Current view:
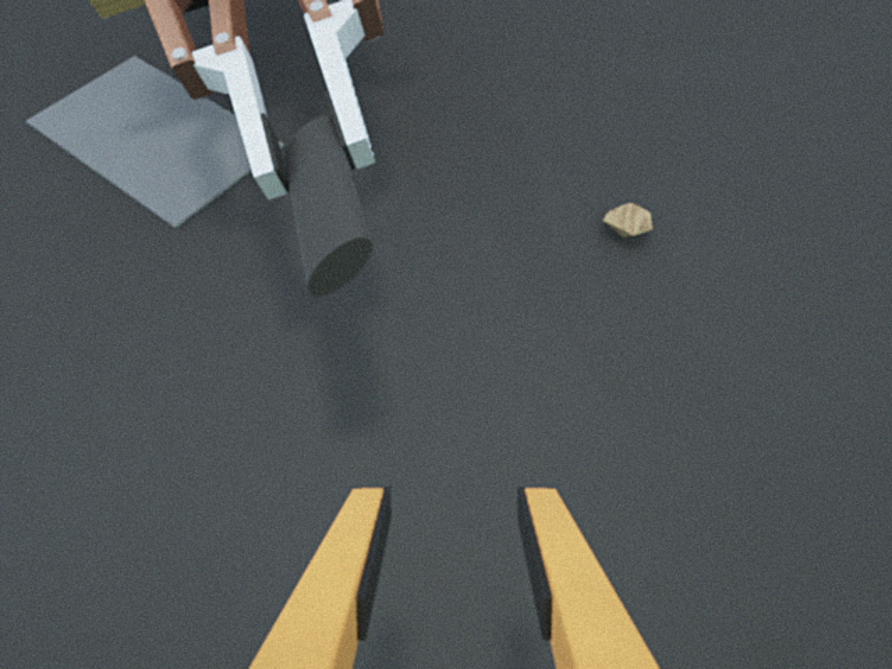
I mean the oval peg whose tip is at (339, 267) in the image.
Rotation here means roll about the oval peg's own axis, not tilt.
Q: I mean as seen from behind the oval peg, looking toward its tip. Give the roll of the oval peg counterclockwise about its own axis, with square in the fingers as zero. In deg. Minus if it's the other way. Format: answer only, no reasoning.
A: -30
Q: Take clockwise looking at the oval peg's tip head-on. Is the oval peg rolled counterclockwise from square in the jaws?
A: Yes
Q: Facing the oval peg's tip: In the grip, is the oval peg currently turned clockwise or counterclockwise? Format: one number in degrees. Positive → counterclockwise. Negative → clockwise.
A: 30
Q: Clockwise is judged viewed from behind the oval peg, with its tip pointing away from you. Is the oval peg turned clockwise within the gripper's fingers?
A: Yes
